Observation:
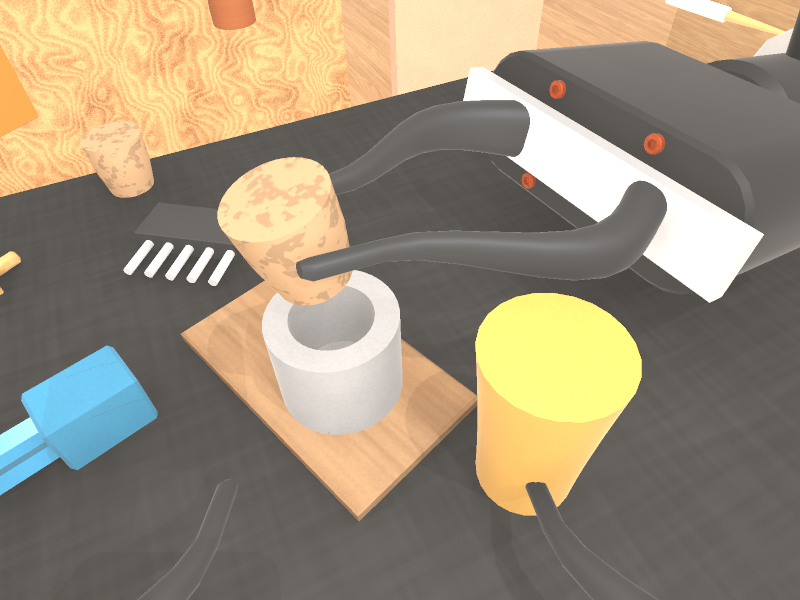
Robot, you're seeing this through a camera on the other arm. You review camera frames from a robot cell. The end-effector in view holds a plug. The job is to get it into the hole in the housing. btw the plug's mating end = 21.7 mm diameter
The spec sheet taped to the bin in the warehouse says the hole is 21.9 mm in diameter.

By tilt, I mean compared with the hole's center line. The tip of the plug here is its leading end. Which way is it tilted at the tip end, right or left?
right
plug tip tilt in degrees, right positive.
12
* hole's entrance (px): (331, 315)
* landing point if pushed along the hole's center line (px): (324, 323)
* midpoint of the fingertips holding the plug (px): (273, 234)
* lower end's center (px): (314, 273)
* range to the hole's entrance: 14.0 cm
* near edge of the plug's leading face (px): (320, 303)
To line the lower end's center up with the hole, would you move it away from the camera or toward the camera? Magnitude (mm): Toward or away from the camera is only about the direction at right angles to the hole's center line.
away, 2.0 mm
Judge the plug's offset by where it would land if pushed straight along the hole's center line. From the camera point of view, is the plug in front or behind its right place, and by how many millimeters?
In front, 2.0 mm
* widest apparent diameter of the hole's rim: 88 px
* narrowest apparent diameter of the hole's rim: 64 px
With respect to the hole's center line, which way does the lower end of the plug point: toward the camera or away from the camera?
away
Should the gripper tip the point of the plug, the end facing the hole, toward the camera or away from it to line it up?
Toward the camera
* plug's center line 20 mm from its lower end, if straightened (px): (300, 201)
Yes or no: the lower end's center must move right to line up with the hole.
yes
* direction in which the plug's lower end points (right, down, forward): [0.22, 0.59, 0.78]
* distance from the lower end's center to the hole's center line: 2.8 mm
